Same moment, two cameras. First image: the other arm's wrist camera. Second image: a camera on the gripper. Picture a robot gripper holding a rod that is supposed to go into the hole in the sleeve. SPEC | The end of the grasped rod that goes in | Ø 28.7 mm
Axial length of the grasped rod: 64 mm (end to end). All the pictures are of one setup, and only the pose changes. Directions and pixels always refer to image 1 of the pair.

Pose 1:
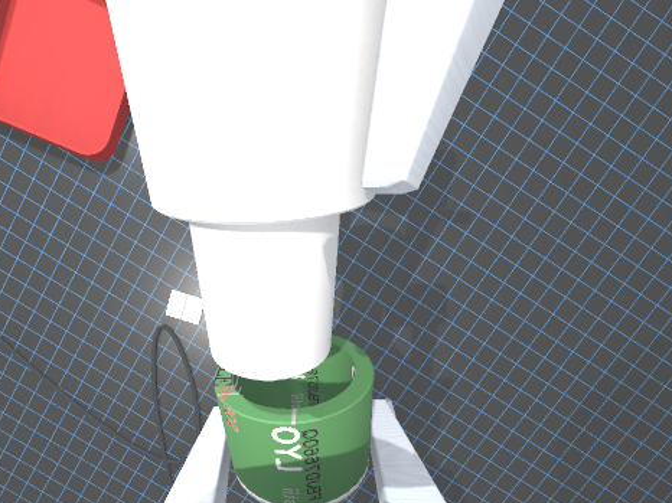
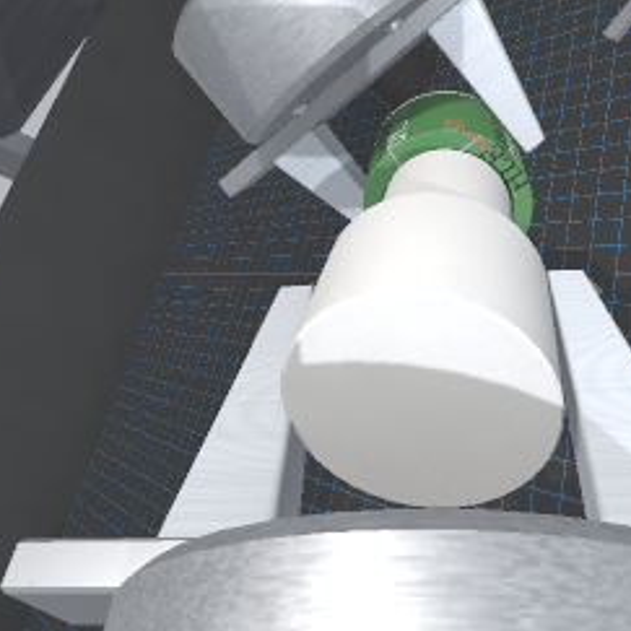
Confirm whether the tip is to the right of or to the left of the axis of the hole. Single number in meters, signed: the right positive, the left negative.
-0.005
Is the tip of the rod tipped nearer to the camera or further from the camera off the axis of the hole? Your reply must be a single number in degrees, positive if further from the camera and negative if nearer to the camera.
3.7

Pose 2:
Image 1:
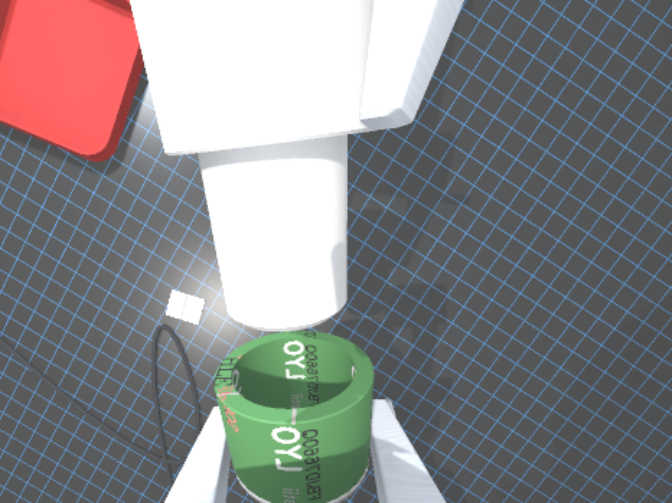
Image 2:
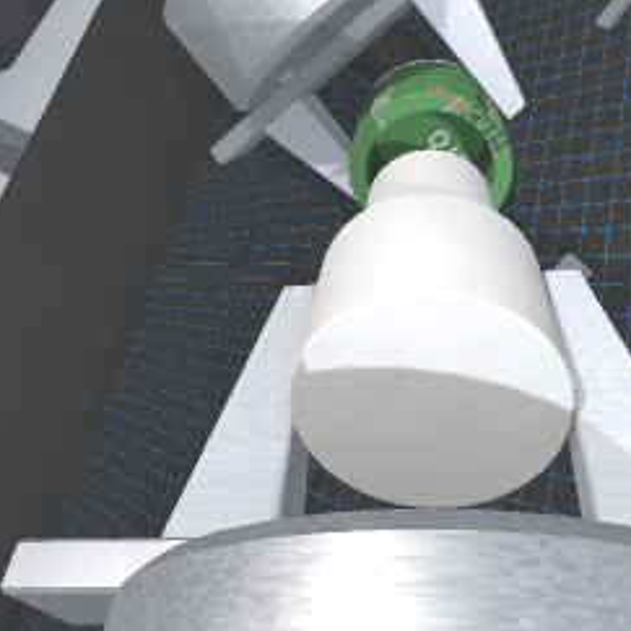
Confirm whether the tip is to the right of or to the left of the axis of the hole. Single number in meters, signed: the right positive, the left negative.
0.000
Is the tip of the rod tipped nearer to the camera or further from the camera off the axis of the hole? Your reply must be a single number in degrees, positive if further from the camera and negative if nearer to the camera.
0.0

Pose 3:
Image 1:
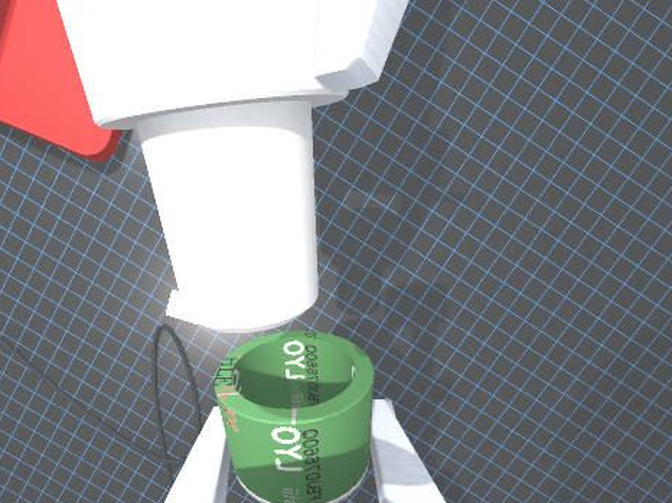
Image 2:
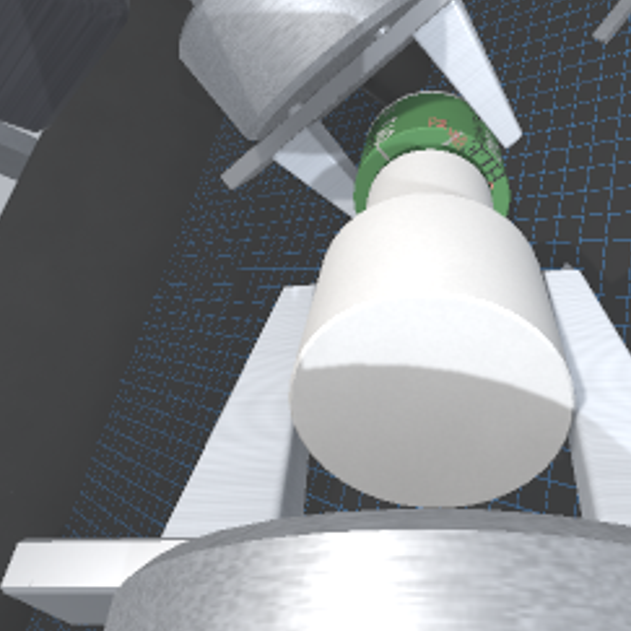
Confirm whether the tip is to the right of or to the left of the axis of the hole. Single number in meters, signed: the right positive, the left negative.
-0.008
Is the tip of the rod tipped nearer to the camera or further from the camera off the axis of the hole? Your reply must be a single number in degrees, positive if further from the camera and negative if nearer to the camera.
0.0

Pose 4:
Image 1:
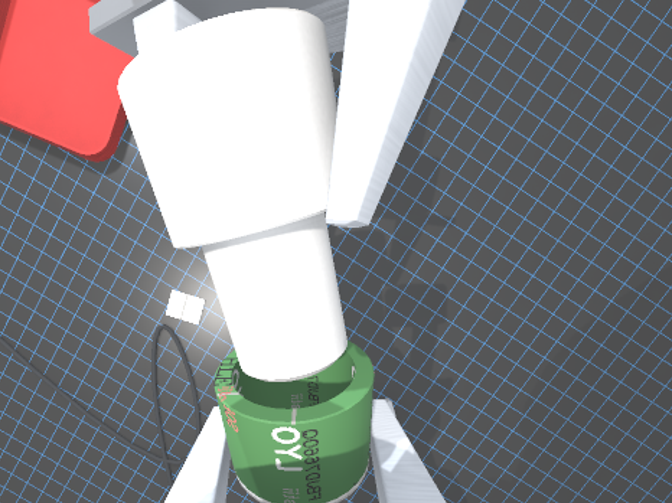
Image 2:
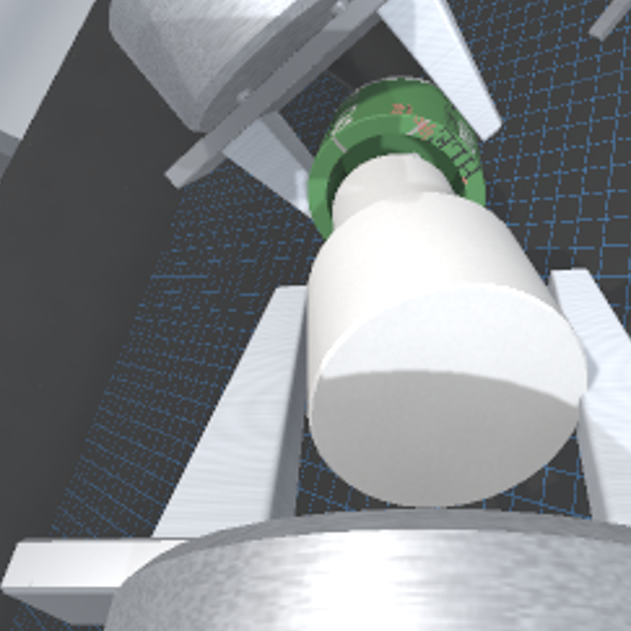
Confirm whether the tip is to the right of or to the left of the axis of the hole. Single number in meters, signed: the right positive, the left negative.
0.001
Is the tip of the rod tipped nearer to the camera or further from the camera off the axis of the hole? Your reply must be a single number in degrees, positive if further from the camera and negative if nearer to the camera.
-6.7

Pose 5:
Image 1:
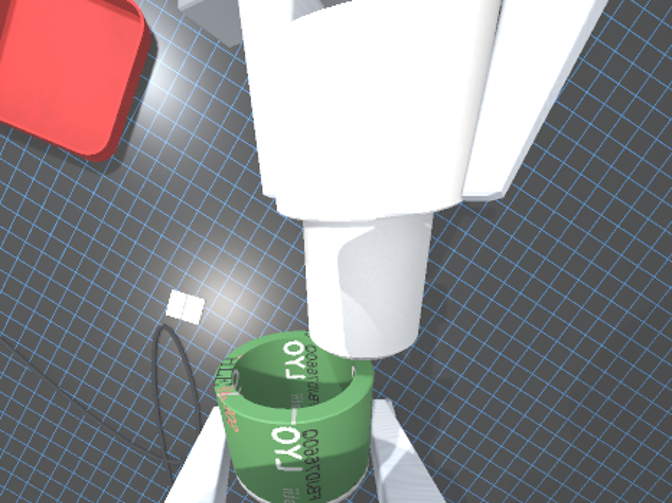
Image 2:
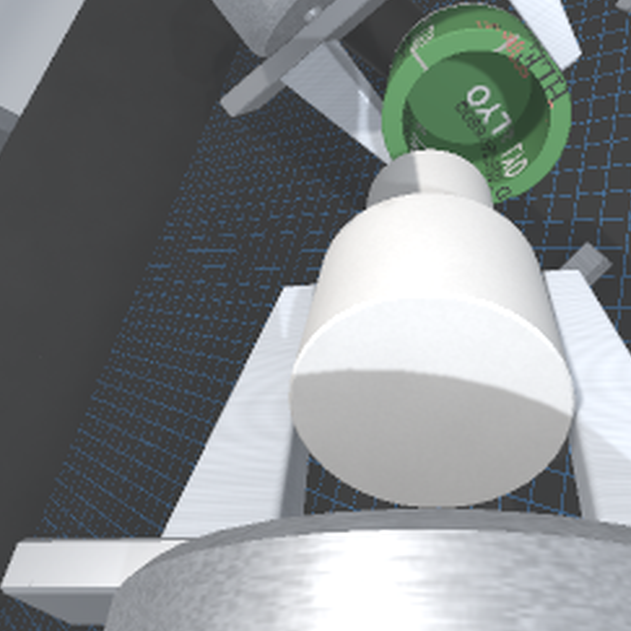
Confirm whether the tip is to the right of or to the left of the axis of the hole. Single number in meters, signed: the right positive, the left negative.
0.019
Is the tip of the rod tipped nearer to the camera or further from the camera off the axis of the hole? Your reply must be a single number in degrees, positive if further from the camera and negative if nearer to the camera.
0.0

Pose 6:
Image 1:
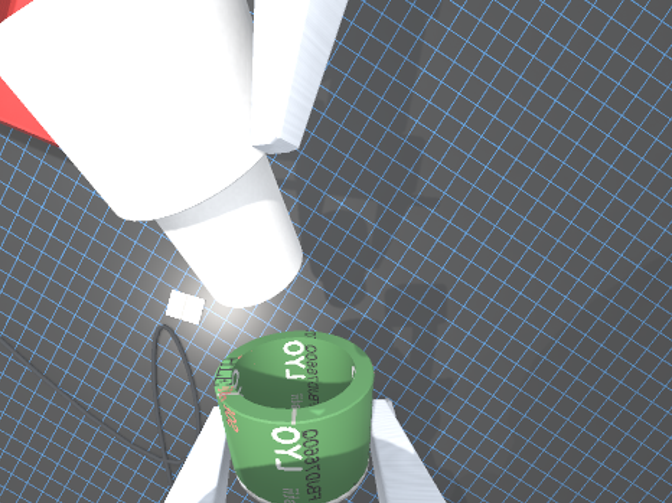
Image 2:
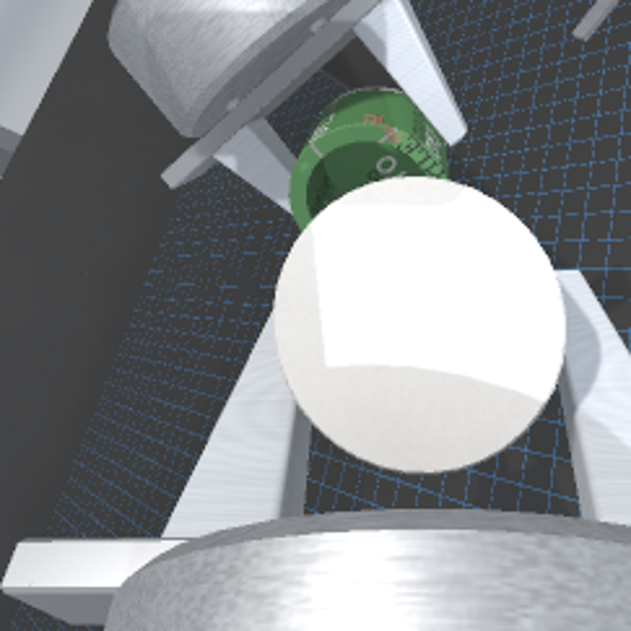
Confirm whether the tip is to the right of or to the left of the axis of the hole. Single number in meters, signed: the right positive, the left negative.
-0.007
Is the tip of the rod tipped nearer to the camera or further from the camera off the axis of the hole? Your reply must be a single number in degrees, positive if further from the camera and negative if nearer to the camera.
22.8
